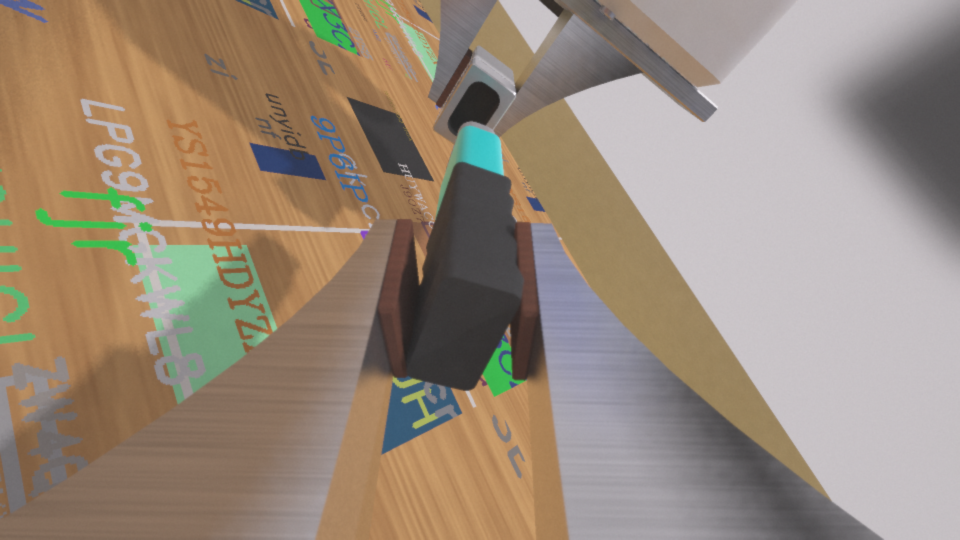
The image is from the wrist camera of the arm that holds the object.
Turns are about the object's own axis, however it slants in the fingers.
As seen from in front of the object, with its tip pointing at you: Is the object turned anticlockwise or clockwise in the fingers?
anticlockwise

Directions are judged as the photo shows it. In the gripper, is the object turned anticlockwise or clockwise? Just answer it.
clockwise

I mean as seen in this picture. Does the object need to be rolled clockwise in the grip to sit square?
no

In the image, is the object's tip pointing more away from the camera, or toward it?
away
